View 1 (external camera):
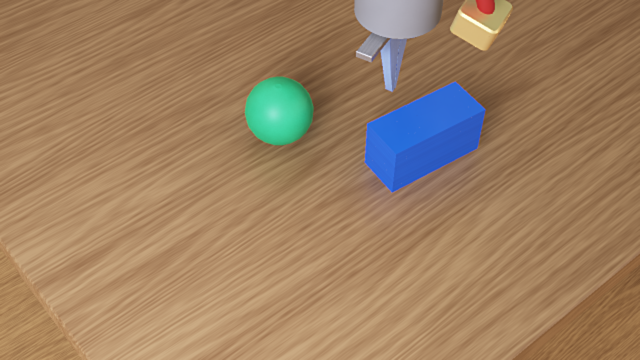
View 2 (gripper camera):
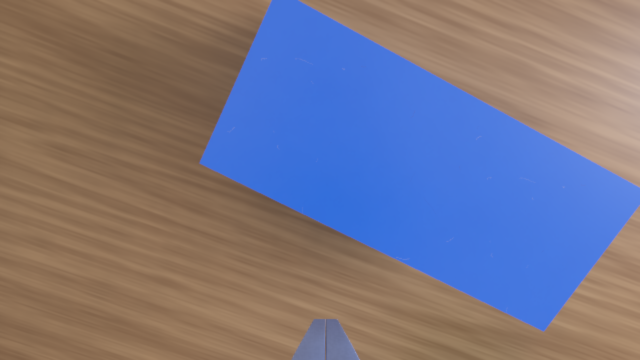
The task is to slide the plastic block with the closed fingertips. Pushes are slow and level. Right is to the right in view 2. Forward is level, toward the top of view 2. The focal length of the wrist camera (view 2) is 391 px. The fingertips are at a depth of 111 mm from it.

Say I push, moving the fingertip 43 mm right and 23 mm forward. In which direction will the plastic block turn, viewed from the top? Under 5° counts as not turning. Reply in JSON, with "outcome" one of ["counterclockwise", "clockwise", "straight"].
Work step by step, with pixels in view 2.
The push goes from (325, 327) to (487, 252).
In view 2, it goes mostly right.
The center of mass is at (403, 157). Projected to the push's height, it's at (416, 170).
The push's line passes below the center of mass.
Pushing right, below the center of mass, turns it counterclockwise.
Answer: {"outcome": "counterclockwise"}
